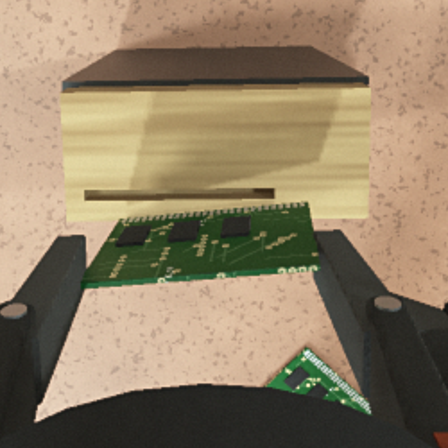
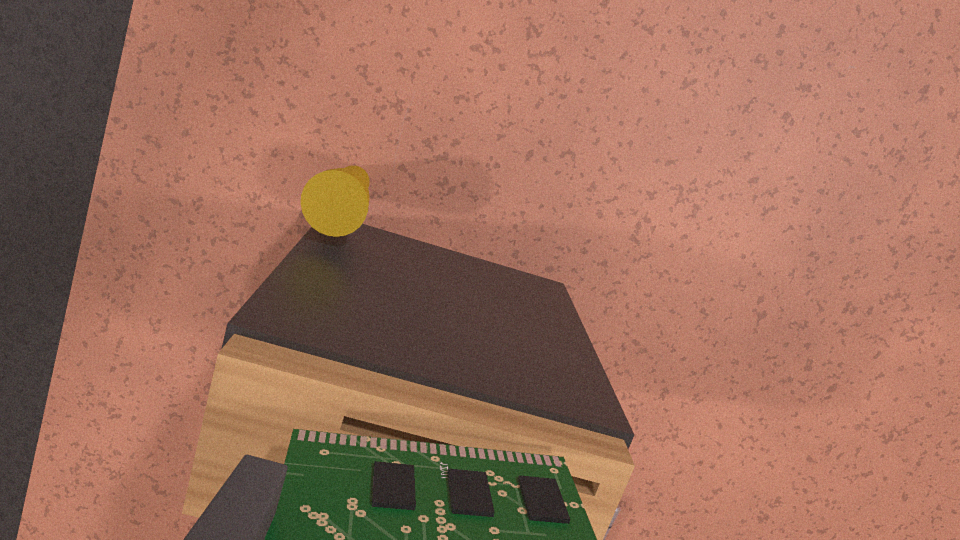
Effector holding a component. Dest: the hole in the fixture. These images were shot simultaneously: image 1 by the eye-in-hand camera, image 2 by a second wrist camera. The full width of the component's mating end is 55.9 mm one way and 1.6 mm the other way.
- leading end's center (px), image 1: [212, 212]
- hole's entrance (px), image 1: [179, 194]
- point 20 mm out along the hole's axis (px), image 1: [175, 218]
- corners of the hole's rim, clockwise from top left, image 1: [84, 190], [275, 187], [275, 198], [84, 201]
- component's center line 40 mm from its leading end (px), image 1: [196, 274]
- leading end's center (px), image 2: [432, 445]
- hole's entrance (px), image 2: [472, 457]
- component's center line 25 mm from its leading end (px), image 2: [439, 527]
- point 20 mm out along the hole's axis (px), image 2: [474, 516]
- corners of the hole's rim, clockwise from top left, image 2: [343, 415], [600, 483], [594, 496], [339, 429]
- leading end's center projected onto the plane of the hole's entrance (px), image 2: [433, 431]
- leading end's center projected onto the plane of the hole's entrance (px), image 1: [212, 205]
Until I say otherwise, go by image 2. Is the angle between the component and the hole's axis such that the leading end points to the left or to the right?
left
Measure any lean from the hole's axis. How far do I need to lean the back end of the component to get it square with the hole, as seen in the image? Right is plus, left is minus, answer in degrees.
-5°
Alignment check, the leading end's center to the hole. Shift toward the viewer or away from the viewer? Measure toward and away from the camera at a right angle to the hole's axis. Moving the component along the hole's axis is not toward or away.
away
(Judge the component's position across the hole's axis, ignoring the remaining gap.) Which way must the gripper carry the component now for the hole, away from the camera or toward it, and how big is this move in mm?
Away from the camera, 6 mm.
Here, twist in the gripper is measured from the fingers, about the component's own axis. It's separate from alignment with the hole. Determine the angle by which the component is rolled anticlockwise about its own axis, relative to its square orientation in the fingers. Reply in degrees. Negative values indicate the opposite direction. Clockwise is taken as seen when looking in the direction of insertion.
7
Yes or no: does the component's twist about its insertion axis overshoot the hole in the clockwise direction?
No
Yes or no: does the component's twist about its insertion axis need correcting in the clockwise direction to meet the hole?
Yes
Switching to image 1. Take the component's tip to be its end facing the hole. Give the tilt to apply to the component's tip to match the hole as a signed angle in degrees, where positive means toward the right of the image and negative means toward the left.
-5°
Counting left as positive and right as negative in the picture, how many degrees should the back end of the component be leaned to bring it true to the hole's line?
-5°
